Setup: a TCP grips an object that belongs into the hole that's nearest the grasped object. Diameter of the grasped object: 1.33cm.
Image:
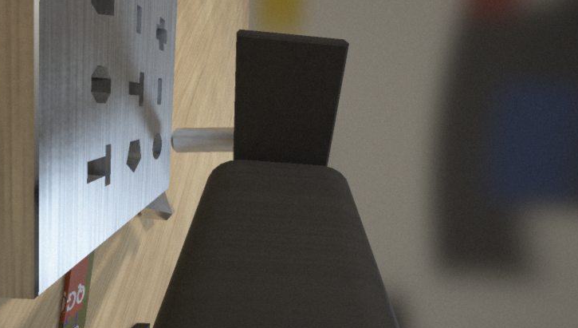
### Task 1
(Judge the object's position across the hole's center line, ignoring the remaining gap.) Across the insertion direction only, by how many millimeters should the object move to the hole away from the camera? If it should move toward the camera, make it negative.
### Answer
-6 mm
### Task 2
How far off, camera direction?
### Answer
6 mm too far from the camera.
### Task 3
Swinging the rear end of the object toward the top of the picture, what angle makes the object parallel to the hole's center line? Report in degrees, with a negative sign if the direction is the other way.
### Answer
-5
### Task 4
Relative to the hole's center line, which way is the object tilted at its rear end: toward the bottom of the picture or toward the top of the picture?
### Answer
up
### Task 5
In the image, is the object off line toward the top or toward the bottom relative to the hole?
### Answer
Toward the top
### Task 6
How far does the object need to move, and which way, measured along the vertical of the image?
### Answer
4 mm toward the bottom
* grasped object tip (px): (174, 140)
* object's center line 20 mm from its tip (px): (211, 139)
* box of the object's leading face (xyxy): [171, 131, 177, 149]
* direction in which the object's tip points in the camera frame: [-1.00, 0.02, -0.02]
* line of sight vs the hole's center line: 71°
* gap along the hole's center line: 0.007 m
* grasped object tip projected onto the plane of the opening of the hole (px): (161, 139)
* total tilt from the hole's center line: 6°
